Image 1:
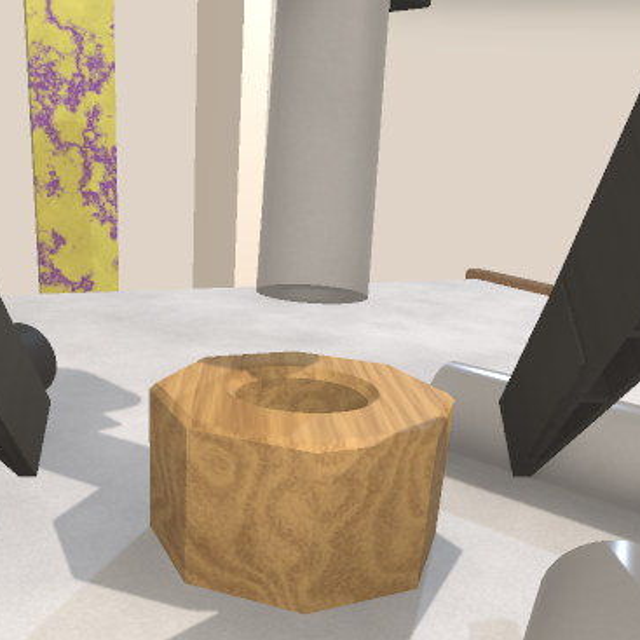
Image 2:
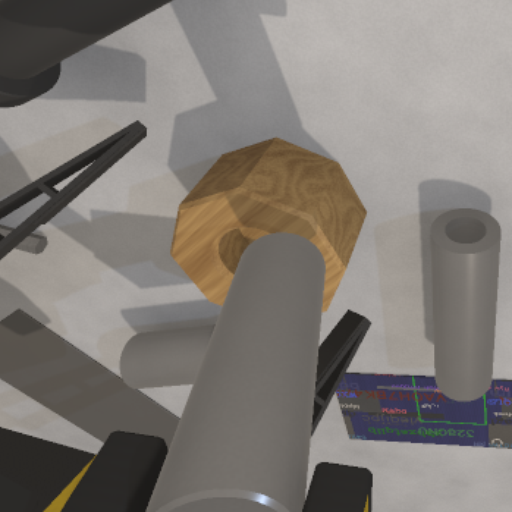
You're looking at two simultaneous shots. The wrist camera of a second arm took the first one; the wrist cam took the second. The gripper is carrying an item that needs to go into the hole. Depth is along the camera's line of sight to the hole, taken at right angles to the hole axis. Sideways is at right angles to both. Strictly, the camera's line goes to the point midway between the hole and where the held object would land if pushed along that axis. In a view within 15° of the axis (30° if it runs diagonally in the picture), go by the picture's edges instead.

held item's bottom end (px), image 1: (311, 294)
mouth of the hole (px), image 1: (301, 387)
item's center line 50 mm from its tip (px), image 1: (328, 61)
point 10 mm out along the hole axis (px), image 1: (305, 337)
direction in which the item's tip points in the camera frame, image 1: [-0.07, 1.00, 0.01]
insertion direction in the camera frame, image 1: [-0.05, 0.94, 0.34]
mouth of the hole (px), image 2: (255, 262)
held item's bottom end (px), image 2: (282, 269)
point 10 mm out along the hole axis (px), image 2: (242, 285)
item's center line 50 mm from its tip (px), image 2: (252, 402)
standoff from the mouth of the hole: 14.4 mm
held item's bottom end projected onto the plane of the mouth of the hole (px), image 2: (299, 236)
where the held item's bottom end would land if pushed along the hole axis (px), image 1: (307, 359)
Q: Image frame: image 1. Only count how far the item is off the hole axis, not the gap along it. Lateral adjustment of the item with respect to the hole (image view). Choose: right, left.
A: Left
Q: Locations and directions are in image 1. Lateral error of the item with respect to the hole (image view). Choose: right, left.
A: Right
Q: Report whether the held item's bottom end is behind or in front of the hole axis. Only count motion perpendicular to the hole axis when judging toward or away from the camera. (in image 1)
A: behind
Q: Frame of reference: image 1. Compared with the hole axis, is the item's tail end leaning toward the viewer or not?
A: no
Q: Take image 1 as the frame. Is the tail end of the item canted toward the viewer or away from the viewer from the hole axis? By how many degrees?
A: away, 19 deg
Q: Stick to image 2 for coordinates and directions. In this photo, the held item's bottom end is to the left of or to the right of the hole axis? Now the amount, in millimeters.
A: right, 8.3 mm
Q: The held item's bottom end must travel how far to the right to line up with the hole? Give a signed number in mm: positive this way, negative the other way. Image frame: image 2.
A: -8.3
